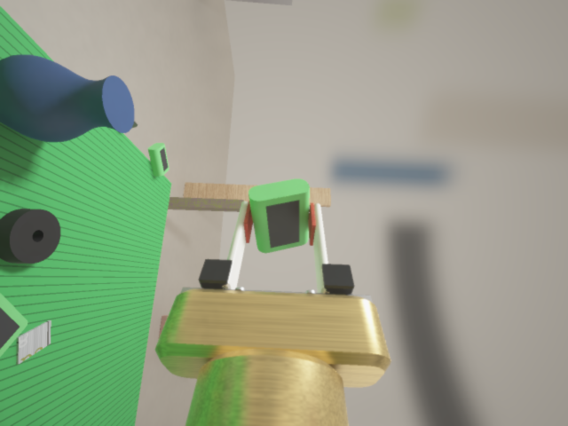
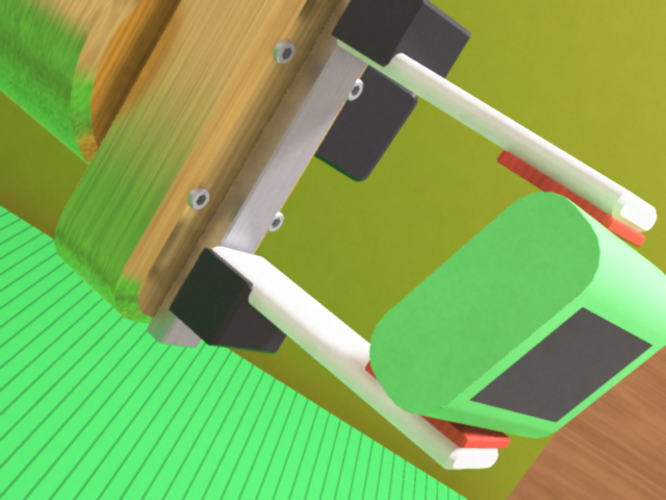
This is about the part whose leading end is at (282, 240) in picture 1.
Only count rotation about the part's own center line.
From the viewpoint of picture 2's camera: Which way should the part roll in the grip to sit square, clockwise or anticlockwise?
Anticlockwise
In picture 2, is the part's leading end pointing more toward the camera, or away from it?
Toward
